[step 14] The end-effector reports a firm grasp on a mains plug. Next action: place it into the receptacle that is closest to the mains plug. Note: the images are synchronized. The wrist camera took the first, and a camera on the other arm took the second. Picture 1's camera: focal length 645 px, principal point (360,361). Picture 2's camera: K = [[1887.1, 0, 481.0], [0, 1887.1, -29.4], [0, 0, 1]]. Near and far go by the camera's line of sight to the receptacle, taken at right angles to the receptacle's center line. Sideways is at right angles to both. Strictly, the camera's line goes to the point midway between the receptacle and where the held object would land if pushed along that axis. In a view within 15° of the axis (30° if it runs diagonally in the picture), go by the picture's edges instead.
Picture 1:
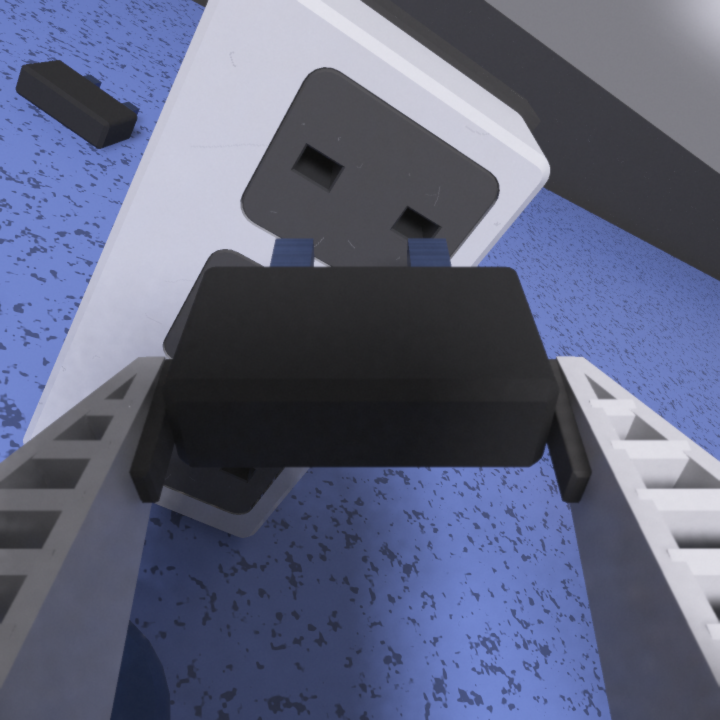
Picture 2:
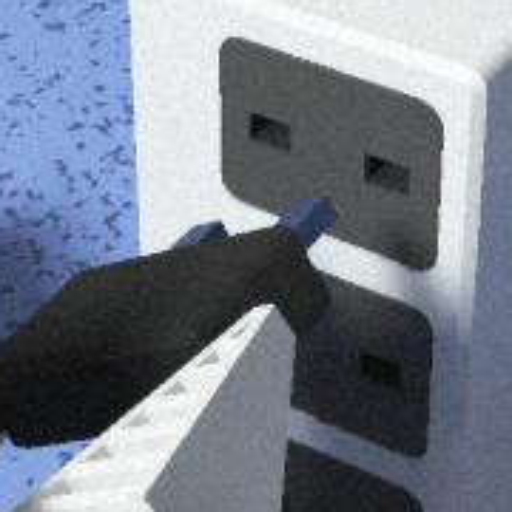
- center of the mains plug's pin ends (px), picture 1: (360,247)
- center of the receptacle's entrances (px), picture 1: (368,199)
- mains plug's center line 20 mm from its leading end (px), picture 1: (360,314)
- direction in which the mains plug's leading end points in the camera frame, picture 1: [0.00, -0.62, 0.78]
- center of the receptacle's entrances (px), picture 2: (327,154)
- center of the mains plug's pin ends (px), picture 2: (265,219)
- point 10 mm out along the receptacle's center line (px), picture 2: (293,186)
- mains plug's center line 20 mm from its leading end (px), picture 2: (193,294)
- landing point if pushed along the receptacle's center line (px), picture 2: (327,162)
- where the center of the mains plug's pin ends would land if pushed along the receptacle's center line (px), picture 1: (363,205)
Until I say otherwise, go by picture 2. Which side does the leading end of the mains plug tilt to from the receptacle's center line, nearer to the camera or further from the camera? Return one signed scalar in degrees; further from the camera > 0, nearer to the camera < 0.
0.9
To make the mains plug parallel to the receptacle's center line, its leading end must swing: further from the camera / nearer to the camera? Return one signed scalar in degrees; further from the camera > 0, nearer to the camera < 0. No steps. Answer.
-0.9
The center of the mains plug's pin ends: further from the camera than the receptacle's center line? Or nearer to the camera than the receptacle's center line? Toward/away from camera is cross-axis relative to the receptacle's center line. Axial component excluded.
further
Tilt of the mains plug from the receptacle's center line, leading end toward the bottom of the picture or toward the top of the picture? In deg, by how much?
2.8° up
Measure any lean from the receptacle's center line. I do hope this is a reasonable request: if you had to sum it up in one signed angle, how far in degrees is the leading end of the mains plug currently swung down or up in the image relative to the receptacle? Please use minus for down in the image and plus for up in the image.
+2.8°
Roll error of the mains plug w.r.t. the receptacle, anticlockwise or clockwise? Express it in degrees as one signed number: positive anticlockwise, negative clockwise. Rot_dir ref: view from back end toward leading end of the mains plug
31.9
